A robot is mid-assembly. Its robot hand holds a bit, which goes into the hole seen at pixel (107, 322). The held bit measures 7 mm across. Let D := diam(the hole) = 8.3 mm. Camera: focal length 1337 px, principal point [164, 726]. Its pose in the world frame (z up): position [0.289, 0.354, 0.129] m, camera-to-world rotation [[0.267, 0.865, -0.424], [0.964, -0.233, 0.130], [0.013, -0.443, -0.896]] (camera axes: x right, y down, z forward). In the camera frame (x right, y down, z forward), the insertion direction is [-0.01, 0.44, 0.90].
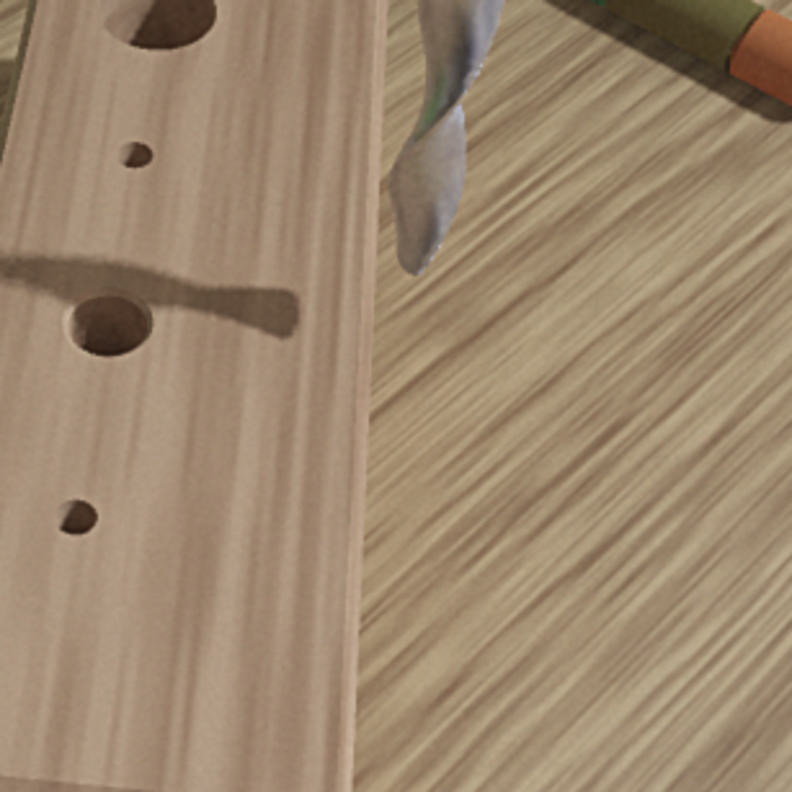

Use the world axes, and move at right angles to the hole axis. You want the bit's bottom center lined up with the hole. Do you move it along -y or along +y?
-y
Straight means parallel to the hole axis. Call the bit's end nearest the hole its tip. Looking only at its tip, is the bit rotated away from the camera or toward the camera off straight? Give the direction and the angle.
Toward the camera, 3°
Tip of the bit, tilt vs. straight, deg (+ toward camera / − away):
3°
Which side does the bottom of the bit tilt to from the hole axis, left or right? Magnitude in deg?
1° right
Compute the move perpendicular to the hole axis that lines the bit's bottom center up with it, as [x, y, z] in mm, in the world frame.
[-8.2, -28.4, 0.0]
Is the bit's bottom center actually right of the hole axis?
yes
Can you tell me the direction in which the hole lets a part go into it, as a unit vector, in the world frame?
[0.00, 0.00, -1.00]
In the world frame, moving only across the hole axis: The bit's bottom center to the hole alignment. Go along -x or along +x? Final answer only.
-x
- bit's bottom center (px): [412, 251]
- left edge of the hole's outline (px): [67, 318]
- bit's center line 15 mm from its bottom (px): [438, 111]
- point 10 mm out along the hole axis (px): [105, 247]
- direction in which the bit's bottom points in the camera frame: [0.01, 0.50, 0.87]
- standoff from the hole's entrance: 10 mm
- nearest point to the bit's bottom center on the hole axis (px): [105, 245]
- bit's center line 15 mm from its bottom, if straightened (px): [443, 118]
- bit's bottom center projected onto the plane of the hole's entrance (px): [394, 326]
